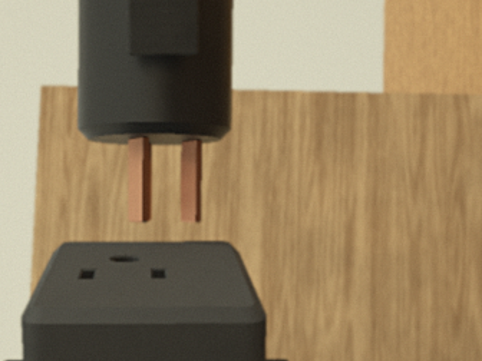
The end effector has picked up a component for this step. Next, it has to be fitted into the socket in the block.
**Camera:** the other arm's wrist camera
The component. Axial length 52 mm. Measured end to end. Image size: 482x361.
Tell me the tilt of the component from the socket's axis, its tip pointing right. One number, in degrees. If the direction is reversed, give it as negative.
-1
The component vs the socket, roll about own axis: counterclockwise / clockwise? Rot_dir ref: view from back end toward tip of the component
counterclockwise
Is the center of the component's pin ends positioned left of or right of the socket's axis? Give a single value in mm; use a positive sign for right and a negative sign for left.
5.9
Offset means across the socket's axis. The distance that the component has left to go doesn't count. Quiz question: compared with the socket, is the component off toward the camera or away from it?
Away from it
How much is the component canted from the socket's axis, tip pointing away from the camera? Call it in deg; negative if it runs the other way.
-11
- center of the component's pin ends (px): [153, 222]
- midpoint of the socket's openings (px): [124, 266]
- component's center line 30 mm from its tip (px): [154, 82]
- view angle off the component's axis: 89°
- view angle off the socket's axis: 76°
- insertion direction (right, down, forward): [0.01, 0.97, 0.23]
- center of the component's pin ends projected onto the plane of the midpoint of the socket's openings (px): [153, 233]
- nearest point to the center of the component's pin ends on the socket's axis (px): [124, 253]
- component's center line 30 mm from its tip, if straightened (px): [152, 80]
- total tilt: 11°
